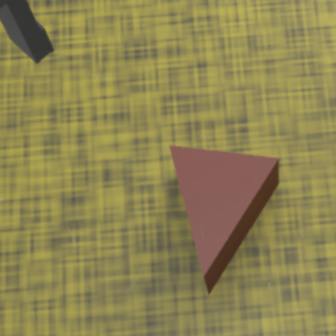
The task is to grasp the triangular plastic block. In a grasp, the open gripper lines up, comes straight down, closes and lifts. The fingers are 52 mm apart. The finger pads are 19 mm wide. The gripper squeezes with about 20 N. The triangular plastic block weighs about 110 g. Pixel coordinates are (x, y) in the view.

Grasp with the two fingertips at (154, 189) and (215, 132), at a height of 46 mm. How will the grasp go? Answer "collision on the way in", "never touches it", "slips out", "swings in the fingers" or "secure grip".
never touches it
